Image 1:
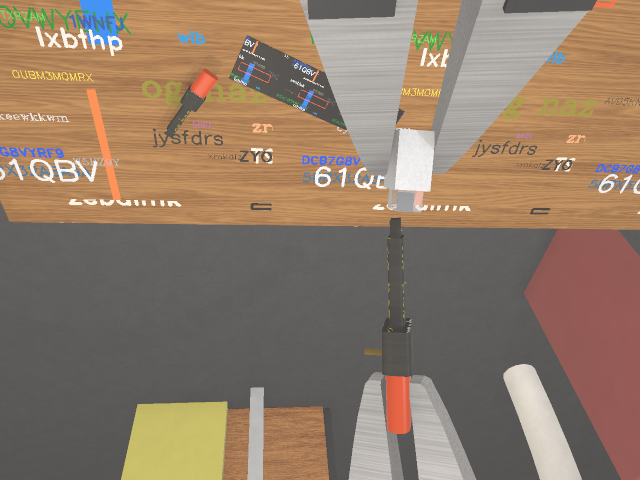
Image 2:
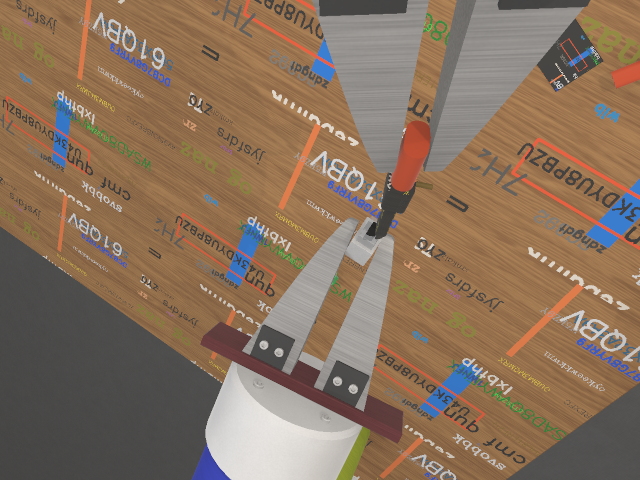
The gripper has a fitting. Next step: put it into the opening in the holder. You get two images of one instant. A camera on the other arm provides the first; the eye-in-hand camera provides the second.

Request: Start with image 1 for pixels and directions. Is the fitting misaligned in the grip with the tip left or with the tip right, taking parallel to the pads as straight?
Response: right
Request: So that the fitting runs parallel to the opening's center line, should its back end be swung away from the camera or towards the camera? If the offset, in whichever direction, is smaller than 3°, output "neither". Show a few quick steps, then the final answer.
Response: Tip at [395, 218]
50 mm back along its center line: [398, 373]
If it were straight, that would be at [382, 373]
The difference has a component of 1.8 px away from the camera
At about 1.26 px/mm, that's 1.8 / 1.26 = 1.4 mm
Its back end leans asin(1.4 / 50) = 2° that way, so its tip points towards the camera
Answer: neither
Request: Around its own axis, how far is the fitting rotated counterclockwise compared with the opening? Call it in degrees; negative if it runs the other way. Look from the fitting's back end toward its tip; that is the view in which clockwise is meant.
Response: +20
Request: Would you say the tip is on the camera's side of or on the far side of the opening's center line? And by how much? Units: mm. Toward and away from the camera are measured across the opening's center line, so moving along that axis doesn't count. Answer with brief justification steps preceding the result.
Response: Image 1: tip at [395, 218], opening at [404, 210]
Image 2: tip at [379, 233], opening at [373, 230]
Let g be the gap along the axis, d the offset away from image 1's camera, and s the offset to the right in image 1
s ≈ -2.4 mm
In image 1 it looks 2.8 mm out along the axis: 1.0 g - 0.07 d = 2.8
In image 2 it looks 0.3 mm out along the axis: 0.43 g + 0.86 d - 0.26 s = 0.3
Solving: g = 2.7 mm, d = -1.7 mm
Answer: camera's side, 1.7 mm
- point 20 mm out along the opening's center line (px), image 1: [398, 273]
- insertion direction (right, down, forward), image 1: [0.06, -0.99, -0.13]
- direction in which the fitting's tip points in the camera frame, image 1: [-0.04, -0.99, -0.14]
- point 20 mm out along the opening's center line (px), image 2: [386, 211]
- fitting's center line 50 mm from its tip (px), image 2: [405, 170]
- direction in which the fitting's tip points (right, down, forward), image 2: [-0.05, 0.41, 0.91]
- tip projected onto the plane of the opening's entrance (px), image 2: [377, 235]
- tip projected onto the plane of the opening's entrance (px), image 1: [396, 210]
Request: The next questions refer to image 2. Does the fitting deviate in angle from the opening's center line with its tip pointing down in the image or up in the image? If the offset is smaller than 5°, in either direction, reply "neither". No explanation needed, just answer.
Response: neither
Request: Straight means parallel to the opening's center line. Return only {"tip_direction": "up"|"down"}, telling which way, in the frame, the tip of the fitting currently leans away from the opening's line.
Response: {"tip_direction": "down"}
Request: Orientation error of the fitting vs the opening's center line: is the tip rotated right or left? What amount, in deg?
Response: right, 5°
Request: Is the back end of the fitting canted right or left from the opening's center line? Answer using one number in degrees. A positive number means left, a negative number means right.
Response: +5
